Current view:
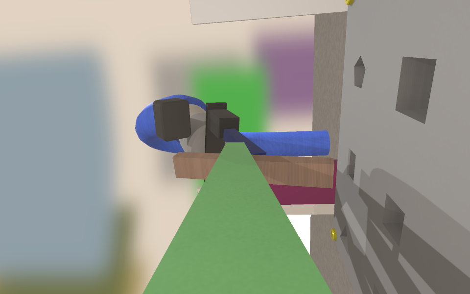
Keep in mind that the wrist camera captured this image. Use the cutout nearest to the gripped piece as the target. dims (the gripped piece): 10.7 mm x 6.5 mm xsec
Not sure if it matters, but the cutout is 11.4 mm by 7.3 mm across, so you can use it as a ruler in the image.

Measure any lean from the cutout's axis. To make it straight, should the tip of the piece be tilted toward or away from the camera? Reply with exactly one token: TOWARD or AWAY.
AWAY
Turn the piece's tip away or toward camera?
away
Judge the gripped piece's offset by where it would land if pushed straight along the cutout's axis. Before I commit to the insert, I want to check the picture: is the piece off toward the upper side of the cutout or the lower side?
It's off toward the lower side in the picture.
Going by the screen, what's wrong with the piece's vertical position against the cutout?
It's low
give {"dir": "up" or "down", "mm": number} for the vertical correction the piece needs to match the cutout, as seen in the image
{"dir": "up", "mm": 2.7}
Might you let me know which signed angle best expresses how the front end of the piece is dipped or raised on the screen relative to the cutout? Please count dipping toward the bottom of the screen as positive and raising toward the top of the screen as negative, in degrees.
+5°
